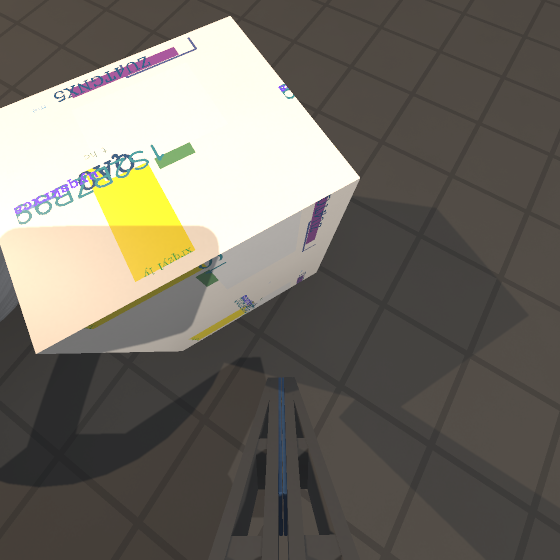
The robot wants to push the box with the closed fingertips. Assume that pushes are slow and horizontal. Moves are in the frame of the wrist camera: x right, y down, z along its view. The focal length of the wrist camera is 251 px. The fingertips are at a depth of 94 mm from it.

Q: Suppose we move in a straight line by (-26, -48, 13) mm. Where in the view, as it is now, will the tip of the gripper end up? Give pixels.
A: (221, 266)

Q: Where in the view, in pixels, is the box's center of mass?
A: (200, 224)

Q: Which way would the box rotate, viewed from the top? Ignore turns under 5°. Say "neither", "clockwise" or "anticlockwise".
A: neither

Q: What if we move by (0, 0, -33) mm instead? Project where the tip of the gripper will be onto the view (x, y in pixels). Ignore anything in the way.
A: (282, 456)

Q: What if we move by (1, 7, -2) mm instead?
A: (285, 416)
